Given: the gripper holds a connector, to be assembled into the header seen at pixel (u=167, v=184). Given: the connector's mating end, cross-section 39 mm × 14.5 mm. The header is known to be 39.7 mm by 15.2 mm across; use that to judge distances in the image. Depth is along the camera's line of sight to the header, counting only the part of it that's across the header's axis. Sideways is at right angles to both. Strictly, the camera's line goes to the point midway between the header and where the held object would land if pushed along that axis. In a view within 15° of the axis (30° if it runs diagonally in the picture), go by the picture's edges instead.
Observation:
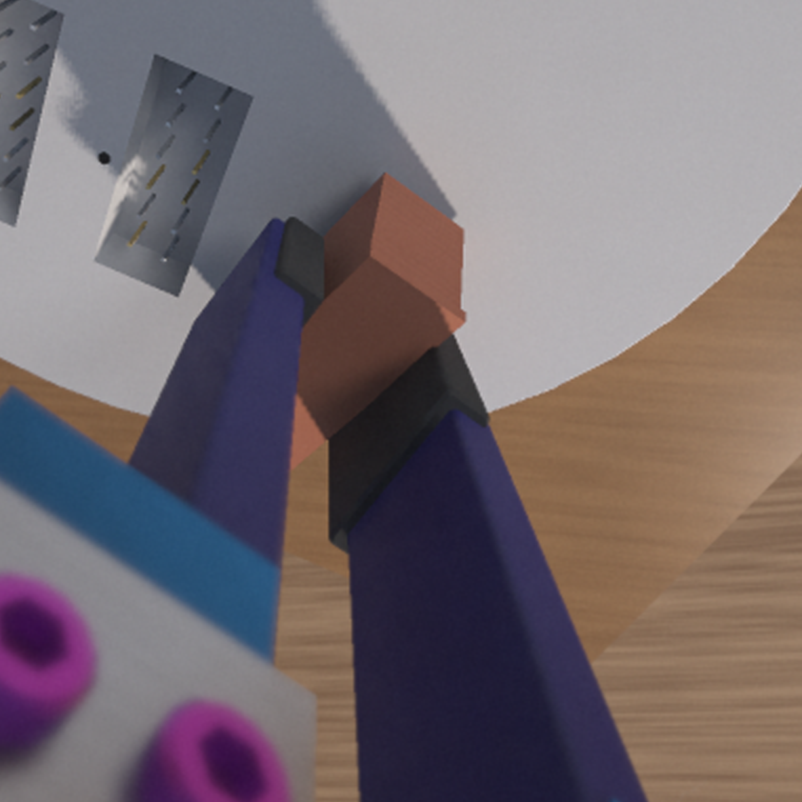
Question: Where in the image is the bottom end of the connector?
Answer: (344, 279)

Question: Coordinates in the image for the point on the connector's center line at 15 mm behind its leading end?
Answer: (329, 345)

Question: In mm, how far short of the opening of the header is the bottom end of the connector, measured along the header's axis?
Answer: 1.0 mm

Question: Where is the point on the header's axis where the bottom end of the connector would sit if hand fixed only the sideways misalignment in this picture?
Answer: (165, 187)

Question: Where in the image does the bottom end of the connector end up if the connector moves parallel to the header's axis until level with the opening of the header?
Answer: (345, 276)

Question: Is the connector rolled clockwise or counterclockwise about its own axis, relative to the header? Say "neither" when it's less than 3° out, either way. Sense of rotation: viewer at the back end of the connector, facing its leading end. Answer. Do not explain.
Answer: Clockwise

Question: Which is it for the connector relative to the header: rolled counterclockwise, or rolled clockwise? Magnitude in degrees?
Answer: 16° clockwise

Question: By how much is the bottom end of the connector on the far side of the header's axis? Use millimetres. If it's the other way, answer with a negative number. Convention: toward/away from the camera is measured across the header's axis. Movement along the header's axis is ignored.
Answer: 1.1

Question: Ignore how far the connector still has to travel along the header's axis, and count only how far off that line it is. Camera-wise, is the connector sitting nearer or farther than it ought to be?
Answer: farther

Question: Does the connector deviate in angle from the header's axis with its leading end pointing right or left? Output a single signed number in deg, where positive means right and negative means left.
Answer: -3

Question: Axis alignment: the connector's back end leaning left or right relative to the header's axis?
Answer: Right

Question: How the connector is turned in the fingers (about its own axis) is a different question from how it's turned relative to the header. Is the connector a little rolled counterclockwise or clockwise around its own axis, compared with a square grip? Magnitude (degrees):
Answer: 2° clockwise

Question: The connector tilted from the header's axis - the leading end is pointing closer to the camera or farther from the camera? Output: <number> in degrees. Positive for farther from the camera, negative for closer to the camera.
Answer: -1

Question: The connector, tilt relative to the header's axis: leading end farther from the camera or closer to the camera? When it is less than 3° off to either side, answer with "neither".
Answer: neither
